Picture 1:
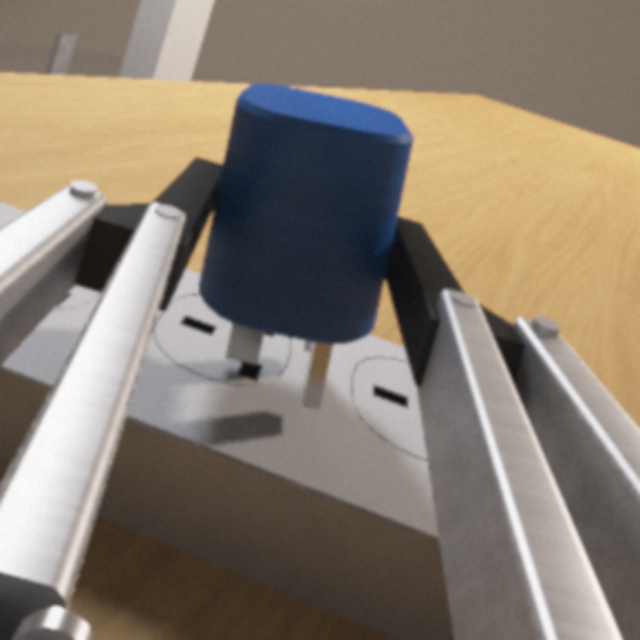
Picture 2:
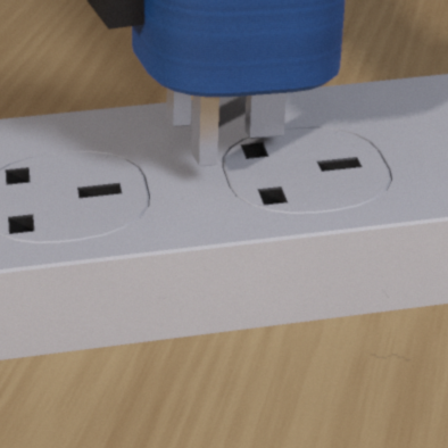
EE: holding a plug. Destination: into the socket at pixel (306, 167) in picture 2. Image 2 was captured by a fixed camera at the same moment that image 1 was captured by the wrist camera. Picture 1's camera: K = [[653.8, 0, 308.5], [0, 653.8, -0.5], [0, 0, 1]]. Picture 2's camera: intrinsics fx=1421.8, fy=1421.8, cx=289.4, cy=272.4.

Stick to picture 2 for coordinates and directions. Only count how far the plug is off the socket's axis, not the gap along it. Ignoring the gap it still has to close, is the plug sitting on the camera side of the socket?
No

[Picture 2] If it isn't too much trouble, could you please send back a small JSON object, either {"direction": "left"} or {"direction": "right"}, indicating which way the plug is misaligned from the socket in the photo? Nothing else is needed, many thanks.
{"direction": "left"}

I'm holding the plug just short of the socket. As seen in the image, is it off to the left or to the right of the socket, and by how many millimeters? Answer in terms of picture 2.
To the left, 16 mm

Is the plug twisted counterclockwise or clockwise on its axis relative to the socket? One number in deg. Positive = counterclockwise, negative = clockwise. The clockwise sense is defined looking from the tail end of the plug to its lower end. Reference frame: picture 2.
+7

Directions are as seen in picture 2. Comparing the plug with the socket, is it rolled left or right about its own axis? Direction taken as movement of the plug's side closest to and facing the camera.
right

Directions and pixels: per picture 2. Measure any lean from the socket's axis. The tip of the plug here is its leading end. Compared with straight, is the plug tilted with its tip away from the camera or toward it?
It's tilted with its tip toward the camera.

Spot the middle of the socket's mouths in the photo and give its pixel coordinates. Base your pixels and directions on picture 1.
(224, 335)

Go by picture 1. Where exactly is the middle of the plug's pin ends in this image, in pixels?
(272, 364)

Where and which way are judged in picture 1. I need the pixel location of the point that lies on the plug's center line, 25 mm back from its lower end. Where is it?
(292, 264)

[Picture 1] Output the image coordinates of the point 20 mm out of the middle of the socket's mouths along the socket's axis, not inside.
(246, 262)

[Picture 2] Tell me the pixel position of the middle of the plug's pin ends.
(232, 137)

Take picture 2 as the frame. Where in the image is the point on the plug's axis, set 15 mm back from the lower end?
(234, 74)

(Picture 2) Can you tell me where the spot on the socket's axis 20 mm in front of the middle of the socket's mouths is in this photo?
(304, 83)

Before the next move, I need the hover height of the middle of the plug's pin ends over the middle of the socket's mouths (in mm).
3

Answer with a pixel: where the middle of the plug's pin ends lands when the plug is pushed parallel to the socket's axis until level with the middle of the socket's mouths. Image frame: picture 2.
(232, 151)

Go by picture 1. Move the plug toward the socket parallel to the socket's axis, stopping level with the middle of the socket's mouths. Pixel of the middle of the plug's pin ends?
(268, 378)

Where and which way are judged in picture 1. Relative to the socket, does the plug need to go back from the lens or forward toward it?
Back from the lens, 13 mm.

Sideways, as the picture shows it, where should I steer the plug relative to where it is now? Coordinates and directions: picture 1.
Further left

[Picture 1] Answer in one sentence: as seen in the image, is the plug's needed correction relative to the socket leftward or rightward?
Its needed correction is leftward.
